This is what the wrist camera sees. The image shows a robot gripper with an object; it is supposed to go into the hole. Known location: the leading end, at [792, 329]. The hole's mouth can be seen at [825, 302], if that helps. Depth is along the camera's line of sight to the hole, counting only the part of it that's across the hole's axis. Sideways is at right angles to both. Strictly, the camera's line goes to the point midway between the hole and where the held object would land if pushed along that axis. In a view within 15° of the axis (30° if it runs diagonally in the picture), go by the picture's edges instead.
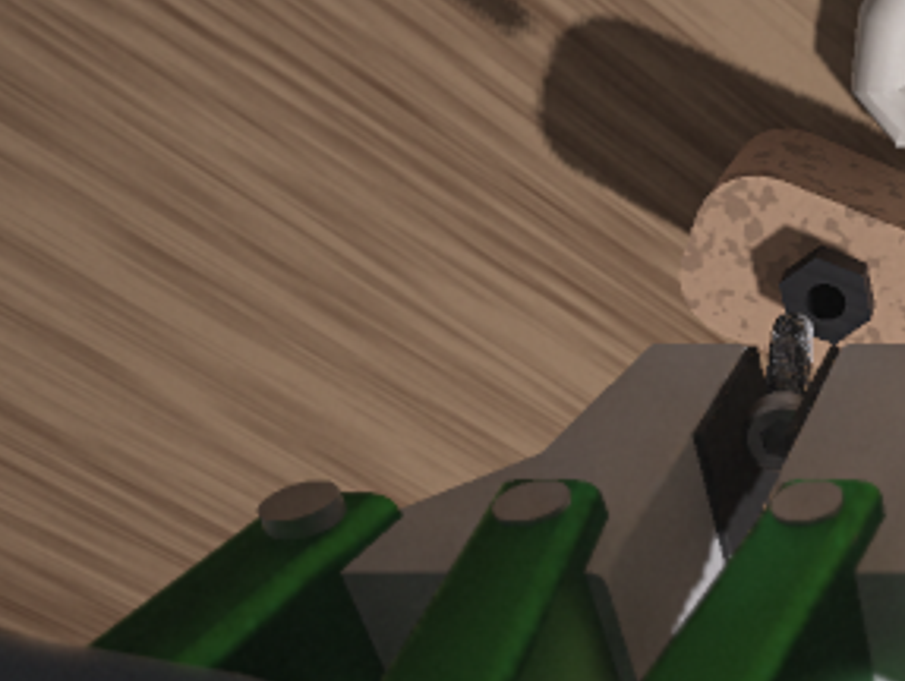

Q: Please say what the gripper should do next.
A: Tilt the object's tail end 5.0 deg left and 7.6 deg away from the camera, pivoting on its leading end. Shift the object 2.2 mm right and 1.4 mm away from the camera. Then push it straight in.
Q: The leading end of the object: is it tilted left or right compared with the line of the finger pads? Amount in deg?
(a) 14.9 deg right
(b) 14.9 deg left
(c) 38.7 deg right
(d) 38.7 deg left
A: b
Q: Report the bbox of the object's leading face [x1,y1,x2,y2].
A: [772, 310, 812, 347]
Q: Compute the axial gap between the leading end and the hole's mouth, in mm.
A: 12.3 mm
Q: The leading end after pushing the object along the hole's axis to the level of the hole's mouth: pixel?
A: [810, 284]
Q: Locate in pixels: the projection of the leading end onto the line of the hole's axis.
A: [809, 347]
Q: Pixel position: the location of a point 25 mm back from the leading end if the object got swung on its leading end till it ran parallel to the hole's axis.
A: [745, 448]
